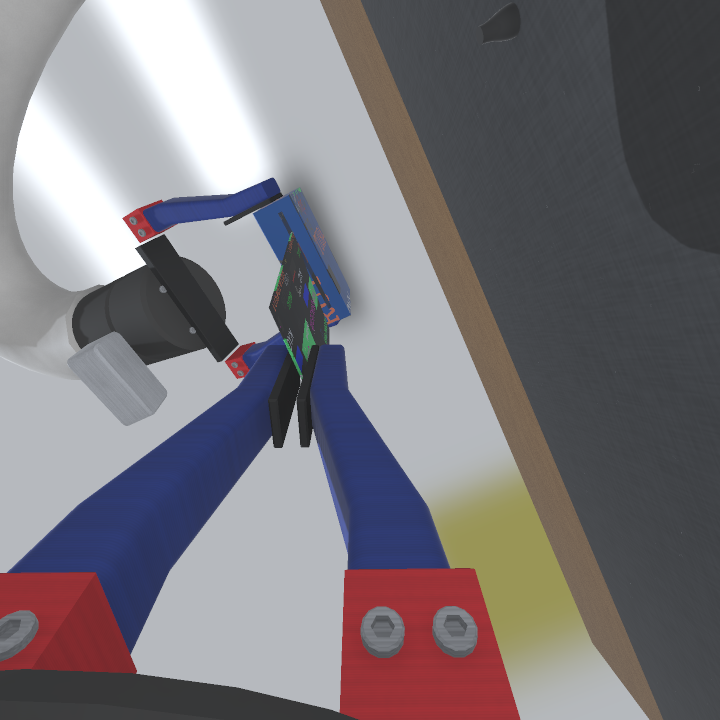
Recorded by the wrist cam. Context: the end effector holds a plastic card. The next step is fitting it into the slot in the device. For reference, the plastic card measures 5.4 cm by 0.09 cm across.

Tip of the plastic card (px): (311, 283)
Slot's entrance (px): (306, 262)
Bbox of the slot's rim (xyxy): [278, 211, 331, 308]
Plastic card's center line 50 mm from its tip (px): (307, 329)
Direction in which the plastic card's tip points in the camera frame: [-0.08, -0.53, 0.85]
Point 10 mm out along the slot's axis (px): (304, 267)
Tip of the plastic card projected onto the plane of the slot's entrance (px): (313, 276)
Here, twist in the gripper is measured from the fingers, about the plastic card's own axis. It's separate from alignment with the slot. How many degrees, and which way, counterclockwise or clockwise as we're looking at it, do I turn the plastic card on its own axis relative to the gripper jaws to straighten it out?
16 degrees clockwise
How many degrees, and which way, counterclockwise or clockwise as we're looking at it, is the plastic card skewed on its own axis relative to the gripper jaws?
16 degrees counterclockwise
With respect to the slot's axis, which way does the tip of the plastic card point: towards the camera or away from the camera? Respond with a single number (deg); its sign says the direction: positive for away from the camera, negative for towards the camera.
-3
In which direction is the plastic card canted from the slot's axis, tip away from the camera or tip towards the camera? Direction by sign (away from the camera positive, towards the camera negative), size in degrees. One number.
-3
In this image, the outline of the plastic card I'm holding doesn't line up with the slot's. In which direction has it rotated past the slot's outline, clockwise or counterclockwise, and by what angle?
Clockwise, 8°.
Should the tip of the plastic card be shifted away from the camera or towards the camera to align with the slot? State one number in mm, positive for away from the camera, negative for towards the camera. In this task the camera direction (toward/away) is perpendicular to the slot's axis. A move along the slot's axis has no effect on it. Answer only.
-6.0
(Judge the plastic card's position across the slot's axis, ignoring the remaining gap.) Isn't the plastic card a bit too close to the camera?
No
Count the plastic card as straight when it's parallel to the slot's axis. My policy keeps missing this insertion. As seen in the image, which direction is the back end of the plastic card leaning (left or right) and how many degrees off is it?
Right, 4 degrees
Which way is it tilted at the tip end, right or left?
left
